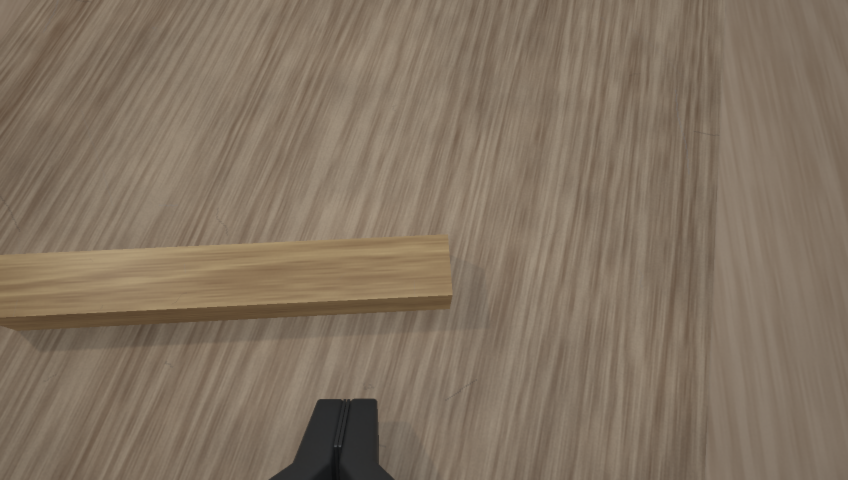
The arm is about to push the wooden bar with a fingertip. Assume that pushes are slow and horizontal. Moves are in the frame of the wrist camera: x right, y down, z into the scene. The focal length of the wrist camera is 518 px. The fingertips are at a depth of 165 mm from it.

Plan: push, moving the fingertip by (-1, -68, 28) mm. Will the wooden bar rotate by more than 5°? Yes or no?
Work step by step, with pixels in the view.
The push goes from (348, 419) to (357, 212).
In the view, it goes mostly up.
The center of mass is at (230, 283).
The push's line passes right of the center of mass.
Pushing up, right of the center of mass, turns it counterclockwise.
Answer: Yes
